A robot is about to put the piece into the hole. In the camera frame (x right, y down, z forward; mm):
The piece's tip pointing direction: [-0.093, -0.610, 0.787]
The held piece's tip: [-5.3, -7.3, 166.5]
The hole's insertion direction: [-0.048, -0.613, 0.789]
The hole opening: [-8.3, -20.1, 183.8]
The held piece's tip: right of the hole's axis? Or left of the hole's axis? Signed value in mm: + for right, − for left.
2

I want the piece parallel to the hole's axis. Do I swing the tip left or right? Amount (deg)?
Right, 3°

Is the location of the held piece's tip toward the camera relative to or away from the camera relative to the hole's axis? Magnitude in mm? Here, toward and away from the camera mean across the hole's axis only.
0 mm
